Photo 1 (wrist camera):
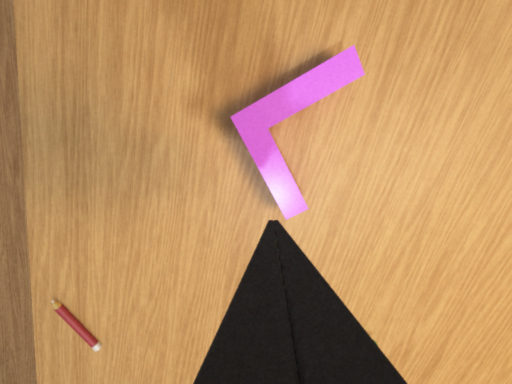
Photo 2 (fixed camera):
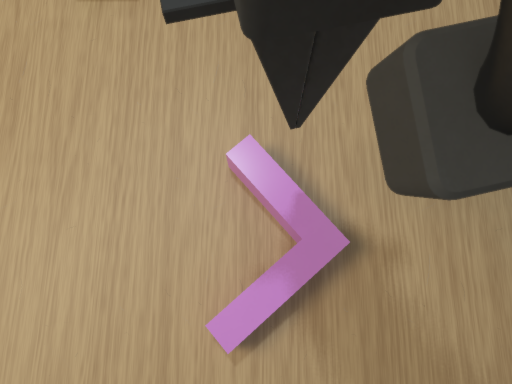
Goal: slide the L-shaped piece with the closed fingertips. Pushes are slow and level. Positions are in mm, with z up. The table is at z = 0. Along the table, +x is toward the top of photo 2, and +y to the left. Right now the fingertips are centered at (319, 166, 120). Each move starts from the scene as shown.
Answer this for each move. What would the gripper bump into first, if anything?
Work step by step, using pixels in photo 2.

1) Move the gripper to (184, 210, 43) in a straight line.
Path of the gripper's tip: (292, 120) to (222, 349)
Height above the table: 120 mm to 43 mm
Nothing is in the way.
Answer: Nothing

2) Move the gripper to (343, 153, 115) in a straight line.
Path of the gripper's tip: (292, 120) to (312, 88)
Height above the table: 120 mm to 115 mm
Nothing is in the way.
Answer: Nothing

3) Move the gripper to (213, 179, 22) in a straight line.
Path of the gripper's tip: (292, 120) to (267, 304)
Height above the table: 120 mm to 22 mm
After 128 mm, a finger hits the L-shaped piece at (266, 282).
Answer: The L-shaped piece

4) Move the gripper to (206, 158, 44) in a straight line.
Path of the gripper's tip: (292, 120) to (298, 317)
Height above the table: 120 mm to 44 mm
Nothing is in the way.
Answer: Nothing
